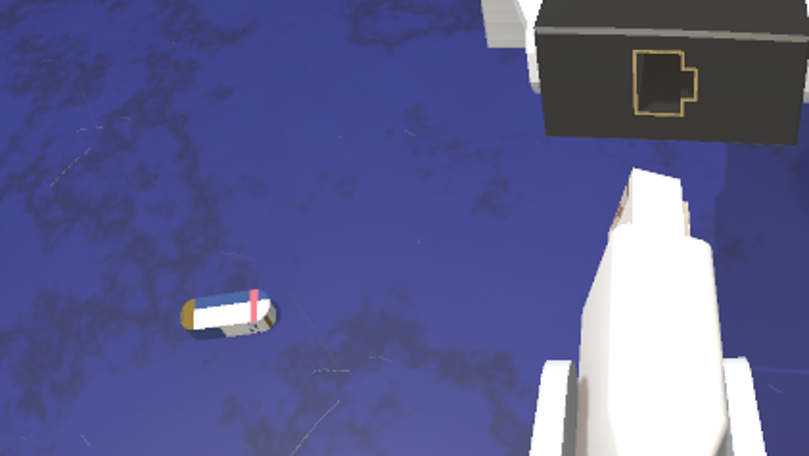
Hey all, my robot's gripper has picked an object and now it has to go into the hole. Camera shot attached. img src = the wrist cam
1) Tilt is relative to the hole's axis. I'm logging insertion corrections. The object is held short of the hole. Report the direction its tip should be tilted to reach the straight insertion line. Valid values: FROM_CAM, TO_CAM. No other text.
TO_CAM
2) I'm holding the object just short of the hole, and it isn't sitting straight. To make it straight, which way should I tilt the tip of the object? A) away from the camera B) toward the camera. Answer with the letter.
B
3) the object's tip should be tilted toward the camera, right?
yes
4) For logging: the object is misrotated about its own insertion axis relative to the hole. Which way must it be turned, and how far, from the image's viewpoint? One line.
counterclockwise 18 degrees
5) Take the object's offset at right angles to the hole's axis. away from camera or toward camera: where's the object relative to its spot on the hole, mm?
toward camera, 2.0 mm
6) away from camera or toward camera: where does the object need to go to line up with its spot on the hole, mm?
away from camera, 2.0 mm
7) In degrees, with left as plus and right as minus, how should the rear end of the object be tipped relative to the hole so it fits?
+4°
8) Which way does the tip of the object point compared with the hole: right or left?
Left
